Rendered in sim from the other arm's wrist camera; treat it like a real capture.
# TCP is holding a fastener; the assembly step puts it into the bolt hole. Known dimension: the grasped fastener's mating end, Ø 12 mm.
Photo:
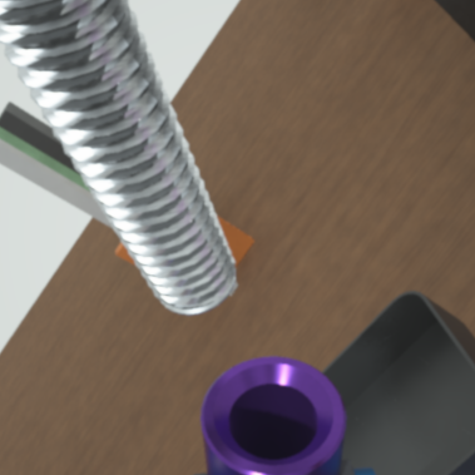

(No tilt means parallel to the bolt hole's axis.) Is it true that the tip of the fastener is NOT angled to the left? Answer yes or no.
yes

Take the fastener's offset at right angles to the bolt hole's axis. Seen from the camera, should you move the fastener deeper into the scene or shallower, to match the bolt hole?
Shallower

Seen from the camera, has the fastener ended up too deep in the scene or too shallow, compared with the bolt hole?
Too deep

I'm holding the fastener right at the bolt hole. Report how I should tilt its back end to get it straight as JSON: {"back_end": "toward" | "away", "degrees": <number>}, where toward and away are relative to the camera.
{"back_end": "away", "degrees": 14}

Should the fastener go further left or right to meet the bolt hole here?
right

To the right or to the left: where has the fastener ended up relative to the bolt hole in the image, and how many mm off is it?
To the left, 9.6 mm

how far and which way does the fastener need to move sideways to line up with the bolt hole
9.6 mm right
